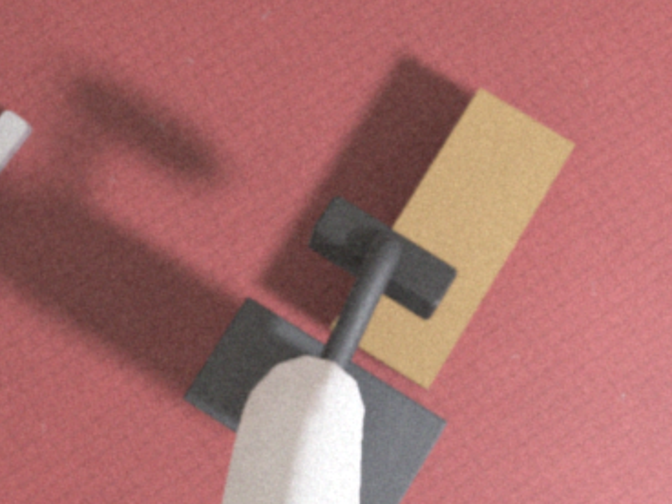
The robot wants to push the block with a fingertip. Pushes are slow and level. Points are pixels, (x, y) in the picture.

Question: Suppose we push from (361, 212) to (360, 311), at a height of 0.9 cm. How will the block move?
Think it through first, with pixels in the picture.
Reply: In the picture, it goes mostly down.
The center of mass is at (452, 240).
The push's line passes left of the center of mass.
Pushing down, left of the center of mass, turns it counterclockwise.
Answer: It slides, and turns counterclockwise by about 10° (seen from above).
